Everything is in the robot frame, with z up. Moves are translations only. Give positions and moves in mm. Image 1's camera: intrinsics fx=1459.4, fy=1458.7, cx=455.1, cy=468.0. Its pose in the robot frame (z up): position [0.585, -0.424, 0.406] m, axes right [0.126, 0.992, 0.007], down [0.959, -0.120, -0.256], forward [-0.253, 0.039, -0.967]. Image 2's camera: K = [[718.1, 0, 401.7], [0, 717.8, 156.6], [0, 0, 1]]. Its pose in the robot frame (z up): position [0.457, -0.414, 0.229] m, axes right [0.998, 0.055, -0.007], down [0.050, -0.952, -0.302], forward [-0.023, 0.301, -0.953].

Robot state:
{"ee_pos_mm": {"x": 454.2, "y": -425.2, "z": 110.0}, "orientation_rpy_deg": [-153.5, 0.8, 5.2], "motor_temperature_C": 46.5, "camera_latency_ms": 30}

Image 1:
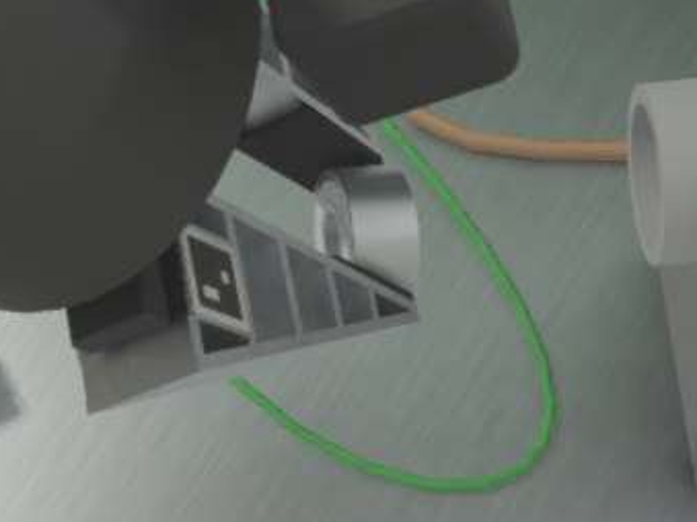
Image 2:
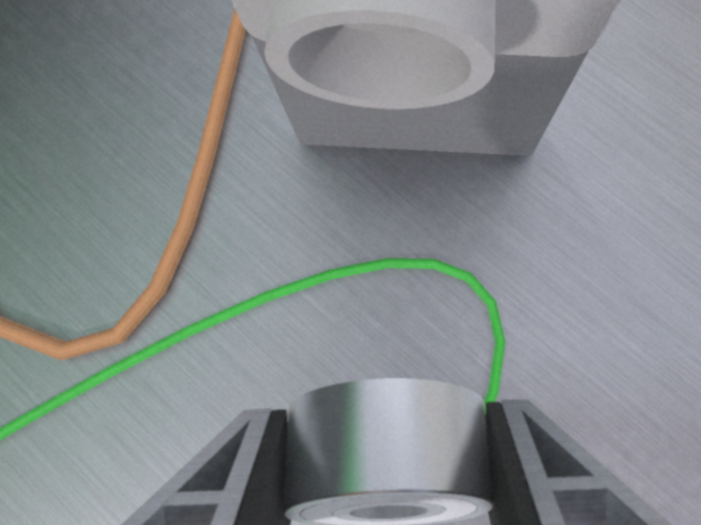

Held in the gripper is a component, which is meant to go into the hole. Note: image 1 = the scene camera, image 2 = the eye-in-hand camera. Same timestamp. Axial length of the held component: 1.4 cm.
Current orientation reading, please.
[-153.5, 0.8, 5.2]
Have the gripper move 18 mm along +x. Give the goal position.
{"x": 472.2, "y": -425.2, "z": 110.0}
